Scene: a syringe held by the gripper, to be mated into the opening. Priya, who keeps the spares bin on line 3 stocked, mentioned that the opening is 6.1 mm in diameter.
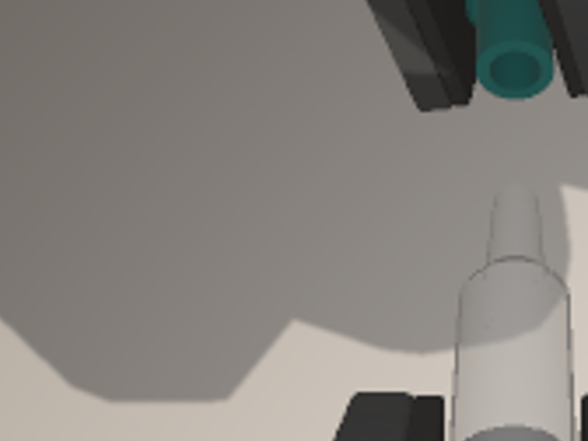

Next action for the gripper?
Swing the syringe's tail end 5° farther from the camera, pivoting on its tip. Then slide it straight in.

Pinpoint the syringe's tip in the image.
(516, 200)

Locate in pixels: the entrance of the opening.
(515, 71)

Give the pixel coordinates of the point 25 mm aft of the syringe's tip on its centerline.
(513, 398)

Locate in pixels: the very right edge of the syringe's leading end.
(538, 200)

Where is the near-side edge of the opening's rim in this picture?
(514, 51)

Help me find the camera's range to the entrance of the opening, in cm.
12.6 cm

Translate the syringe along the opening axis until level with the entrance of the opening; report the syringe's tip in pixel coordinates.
(514, 70)

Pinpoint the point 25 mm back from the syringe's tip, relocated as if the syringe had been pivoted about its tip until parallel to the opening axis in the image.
(518, 413)
